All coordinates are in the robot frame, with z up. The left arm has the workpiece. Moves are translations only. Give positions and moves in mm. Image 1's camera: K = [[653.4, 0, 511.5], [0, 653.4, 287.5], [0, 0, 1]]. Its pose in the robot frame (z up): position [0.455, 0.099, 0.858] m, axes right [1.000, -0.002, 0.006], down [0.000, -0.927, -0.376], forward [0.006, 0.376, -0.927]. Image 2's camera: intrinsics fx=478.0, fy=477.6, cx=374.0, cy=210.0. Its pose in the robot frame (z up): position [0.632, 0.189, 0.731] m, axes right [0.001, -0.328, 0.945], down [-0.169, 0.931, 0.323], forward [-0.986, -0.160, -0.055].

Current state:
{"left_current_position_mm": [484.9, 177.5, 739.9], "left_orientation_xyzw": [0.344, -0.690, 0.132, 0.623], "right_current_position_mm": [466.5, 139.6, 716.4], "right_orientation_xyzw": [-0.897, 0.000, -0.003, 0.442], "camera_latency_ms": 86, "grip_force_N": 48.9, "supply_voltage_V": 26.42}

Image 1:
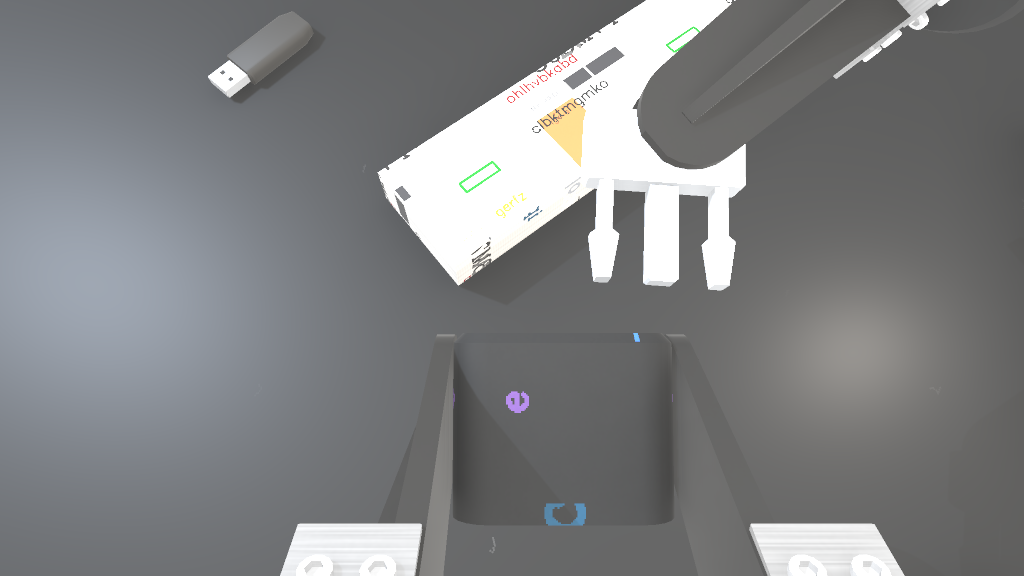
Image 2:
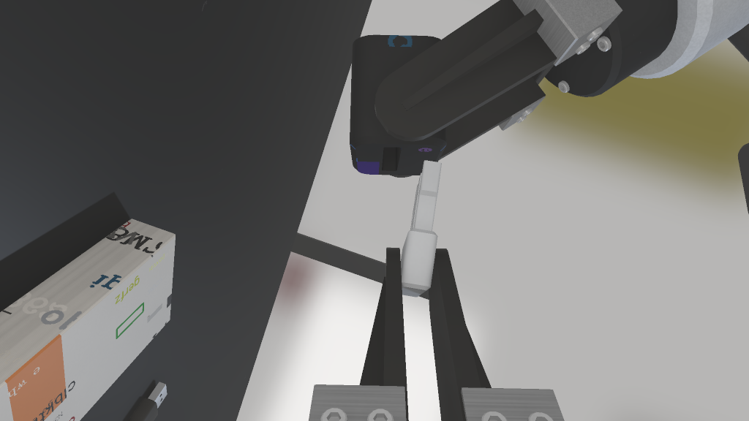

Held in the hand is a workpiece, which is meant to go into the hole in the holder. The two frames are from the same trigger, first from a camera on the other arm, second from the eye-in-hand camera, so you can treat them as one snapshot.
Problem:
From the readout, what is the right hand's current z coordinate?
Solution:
716.4 mm
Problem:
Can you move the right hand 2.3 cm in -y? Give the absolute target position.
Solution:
[466.5, 116.6, 716.4]
